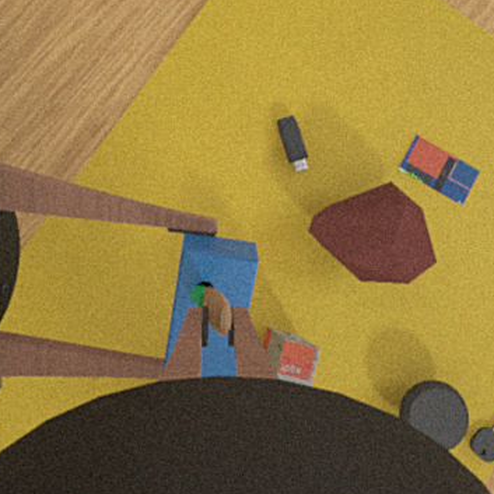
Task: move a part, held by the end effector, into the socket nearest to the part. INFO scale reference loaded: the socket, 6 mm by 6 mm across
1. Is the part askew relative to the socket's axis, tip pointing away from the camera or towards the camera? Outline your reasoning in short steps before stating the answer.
Tip at (199, 294)
30 mm back along its center line: (217, 311)
If it were straight, that would be at (195, 343)
The difference has a component of 29.0 px towards the camera
At about 3.2 px/mm, that's 29.0 / 3.2 = 9.1 mm
Its tail end leans asin(9.1 / 30) = 18° that way, so its tip points away from the camera
So: Away

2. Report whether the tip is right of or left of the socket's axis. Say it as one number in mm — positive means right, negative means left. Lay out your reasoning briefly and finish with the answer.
Tip at (199, 294), socket at (204, 289)
Gap along the axis ≈ 1.2 mm
Pushed straight in, it lands at (199, 292)
Its miss has a component of 5.5 px left
Scale that way ≈ 3.04 px/mm
Offset = 5.5 / 3.04 = 1.8 mm
So: -1.8

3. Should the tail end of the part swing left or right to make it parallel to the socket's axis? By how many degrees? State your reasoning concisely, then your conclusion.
Tip at (199, 294)
30 mm back along its center line: (217, 311)
If it were straight, that would be at (195, 343)
The difference has a component of 20.3 px right
At about 3.59 px/mm, that's 20.3 / 3.59 = 5.7 mm
Its tail end leans asin(5.7 / 30) = 11° that way, so its tip points left
So: Left, 11 degrees

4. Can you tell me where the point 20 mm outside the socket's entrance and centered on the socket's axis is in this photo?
(203, 319)

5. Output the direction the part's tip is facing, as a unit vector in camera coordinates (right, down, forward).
[-0.18, 0.01, 0.98]
